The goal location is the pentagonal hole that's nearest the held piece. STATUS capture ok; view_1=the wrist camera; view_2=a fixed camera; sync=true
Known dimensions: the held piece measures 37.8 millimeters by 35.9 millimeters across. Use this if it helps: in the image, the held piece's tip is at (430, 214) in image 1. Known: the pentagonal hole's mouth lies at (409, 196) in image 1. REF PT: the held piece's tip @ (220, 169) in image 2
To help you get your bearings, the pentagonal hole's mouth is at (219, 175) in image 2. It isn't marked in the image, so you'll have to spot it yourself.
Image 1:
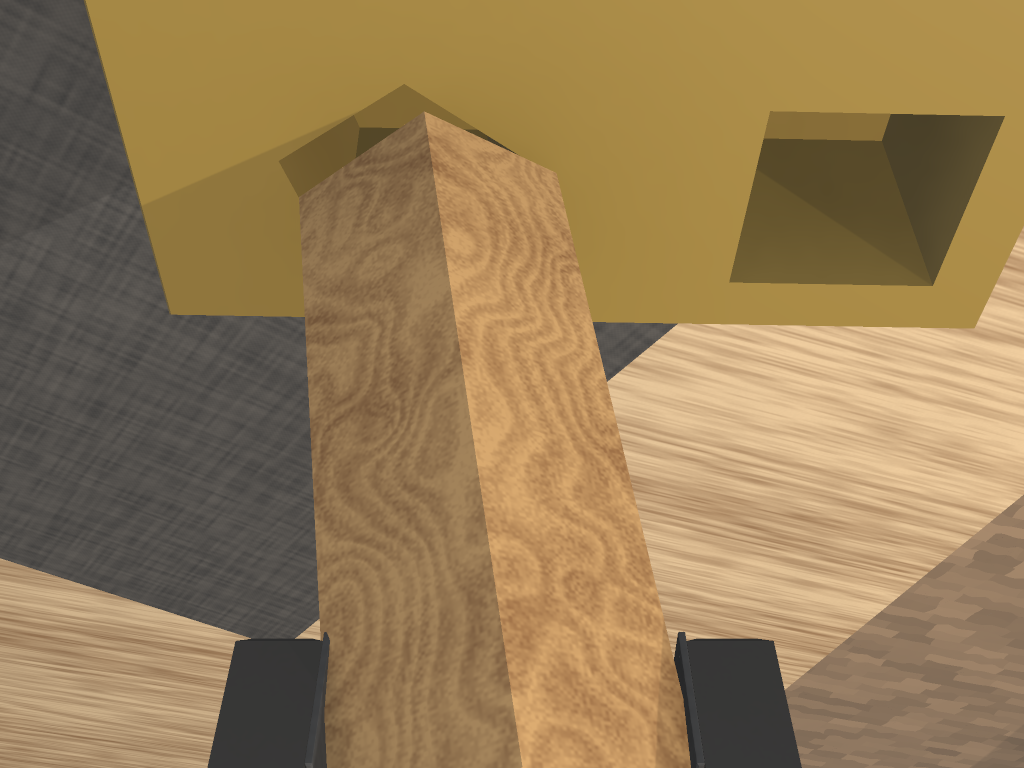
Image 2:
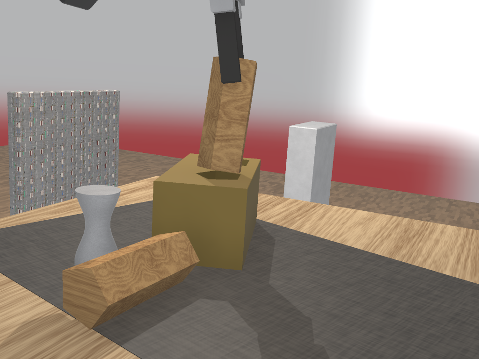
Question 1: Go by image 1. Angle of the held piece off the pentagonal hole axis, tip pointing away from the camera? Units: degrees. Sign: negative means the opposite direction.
-4

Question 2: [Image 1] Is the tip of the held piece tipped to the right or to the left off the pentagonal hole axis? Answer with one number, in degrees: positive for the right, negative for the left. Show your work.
Tip at (430, 214)
50 mm back along its center line: (471, 499)
If it were straight, that would be at (414, 485)
The difference has a component of 59.3 px to the right
At about 8.12 px/mm, that's 59.3 / 8.12 = 7.3 mm
Its rear end leans asin(7.3 / 50) = 8° that way, so its tip points to the left
Answer: -8

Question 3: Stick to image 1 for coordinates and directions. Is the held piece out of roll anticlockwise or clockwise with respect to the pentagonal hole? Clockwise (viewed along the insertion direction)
anticlockwise
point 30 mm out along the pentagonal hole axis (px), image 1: (397, 339)
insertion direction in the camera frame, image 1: [0.00, -0.75, 0.66]
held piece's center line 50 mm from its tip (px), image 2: (229, 109)
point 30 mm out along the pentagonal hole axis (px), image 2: (221, 139)
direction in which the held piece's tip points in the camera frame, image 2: [-0.15, 0.99, 0.07]
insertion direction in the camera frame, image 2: [-0.06, 0.98, 0.21]
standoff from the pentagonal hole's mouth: 4.1 mm
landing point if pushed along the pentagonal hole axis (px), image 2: (220, 174)
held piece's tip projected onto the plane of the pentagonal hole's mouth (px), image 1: (431, 197)

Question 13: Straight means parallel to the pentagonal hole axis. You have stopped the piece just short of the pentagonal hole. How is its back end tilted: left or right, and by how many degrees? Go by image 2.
Right, 5°
